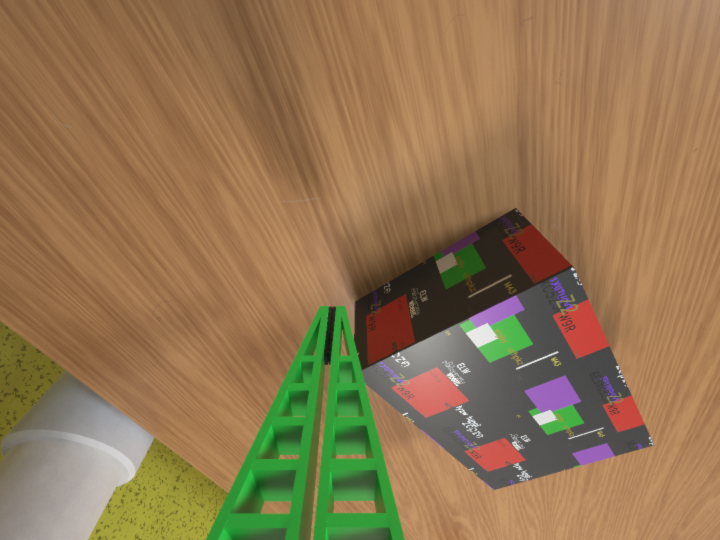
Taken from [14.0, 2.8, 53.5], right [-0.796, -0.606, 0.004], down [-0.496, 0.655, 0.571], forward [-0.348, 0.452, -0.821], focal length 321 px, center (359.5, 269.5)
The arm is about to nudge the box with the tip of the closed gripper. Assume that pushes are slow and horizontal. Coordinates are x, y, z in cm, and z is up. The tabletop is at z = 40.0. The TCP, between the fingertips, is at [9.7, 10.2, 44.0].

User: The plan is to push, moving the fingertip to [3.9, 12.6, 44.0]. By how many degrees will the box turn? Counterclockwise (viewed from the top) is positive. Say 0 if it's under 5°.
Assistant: 15

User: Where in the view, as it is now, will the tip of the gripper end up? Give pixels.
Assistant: [401, 394]

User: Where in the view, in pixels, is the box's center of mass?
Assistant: [502, 372]

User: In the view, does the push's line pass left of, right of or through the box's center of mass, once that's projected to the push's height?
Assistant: Left of it

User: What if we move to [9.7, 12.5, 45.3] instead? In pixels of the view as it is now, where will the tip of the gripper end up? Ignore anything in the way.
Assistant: [297, 368]

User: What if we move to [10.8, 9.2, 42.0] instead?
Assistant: [326, 252]

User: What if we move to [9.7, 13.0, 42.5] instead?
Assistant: [300, 325]

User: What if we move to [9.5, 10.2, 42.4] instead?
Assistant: [337, 287]

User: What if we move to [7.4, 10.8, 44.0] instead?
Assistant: [368, 343]

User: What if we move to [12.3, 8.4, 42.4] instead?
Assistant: [305, 224]

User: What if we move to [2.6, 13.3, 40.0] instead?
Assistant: [403, 349]
